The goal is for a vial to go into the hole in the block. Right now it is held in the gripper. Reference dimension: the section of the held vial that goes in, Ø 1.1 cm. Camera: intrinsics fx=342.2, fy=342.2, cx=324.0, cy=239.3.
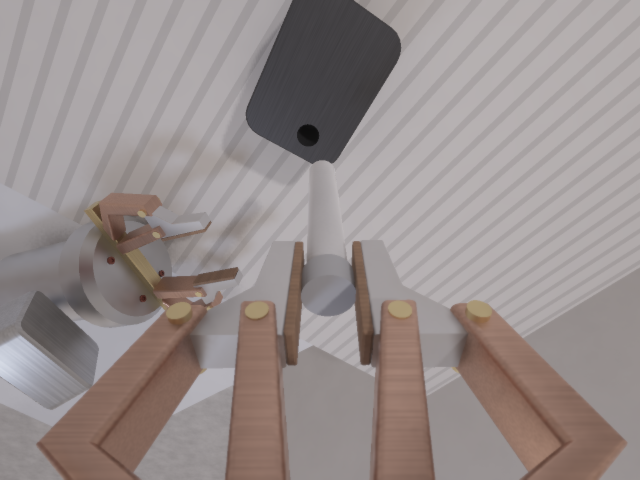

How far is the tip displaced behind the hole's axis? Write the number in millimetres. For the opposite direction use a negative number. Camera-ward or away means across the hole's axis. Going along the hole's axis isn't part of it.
2.4
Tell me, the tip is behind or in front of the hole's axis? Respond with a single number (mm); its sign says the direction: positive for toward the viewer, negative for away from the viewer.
-2.4
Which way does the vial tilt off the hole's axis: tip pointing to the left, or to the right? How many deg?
Left, 1°
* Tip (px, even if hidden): [322, 172]
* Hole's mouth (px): [308, 135]
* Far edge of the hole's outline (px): [307, 146]
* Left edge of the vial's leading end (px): [310, 171]
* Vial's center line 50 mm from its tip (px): [325, 236]
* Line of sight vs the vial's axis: 22°
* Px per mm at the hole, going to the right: 1.9
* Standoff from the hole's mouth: 41.6 mm
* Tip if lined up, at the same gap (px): [304, 165]
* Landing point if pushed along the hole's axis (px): [322, 141]
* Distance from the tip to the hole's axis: 7.9 mm
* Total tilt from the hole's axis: 1°
